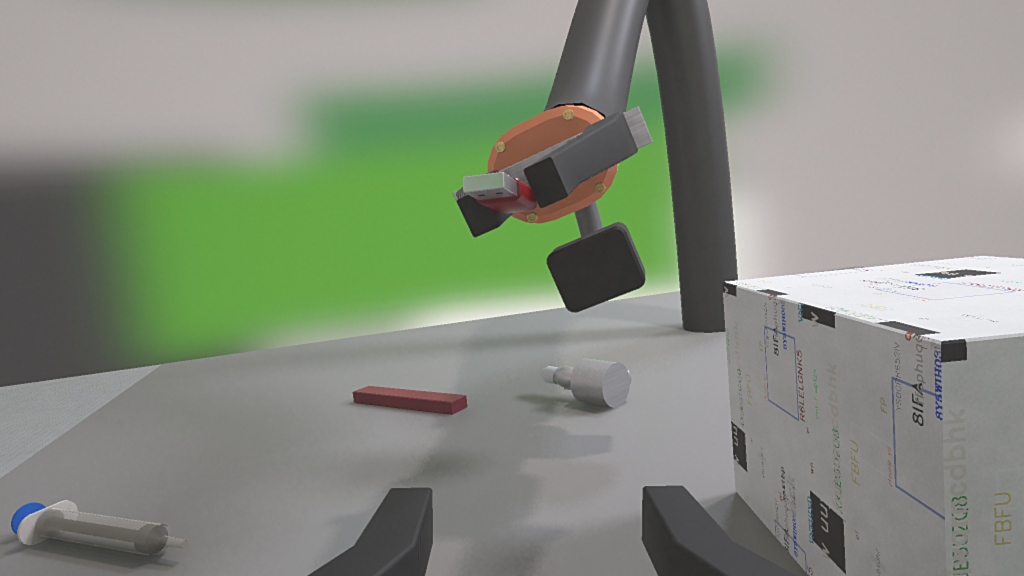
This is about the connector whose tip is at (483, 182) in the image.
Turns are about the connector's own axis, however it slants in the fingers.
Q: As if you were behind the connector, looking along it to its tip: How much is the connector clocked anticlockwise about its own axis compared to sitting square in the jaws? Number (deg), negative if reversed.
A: 17
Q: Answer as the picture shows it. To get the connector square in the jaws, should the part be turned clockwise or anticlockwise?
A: anticlockwise
